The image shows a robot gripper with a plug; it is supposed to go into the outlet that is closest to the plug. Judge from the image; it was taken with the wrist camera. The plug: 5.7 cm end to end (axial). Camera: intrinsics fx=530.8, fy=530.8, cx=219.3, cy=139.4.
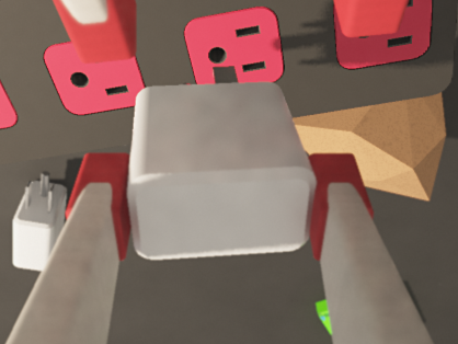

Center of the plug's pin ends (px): (205,88)
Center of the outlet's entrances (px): (235,52)
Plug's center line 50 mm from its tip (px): (220,198)
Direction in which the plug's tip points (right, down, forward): [-0.09, -0.55, 0.83]
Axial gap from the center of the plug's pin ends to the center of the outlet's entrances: 22 mm
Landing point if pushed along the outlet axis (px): (207,54)
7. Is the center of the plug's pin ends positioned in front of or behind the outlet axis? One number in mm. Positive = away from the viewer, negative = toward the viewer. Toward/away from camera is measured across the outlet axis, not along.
1
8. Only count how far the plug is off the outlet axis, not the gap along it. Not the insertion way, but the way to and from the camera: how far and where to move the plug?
1 mm closer to the camera
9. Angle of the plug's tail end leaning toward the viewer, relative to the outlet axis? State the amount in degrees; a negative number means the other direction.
2.7
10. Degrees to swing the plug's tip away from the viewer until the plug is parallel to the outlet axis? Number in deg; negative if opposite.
-2.7
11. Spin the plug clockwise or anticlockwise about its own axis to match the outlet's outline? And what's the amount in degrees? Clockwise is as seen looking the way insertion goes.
Anticlockwise, 11.1°
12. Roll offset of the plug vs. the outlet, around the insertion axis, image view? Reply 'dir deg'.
cw 11.1
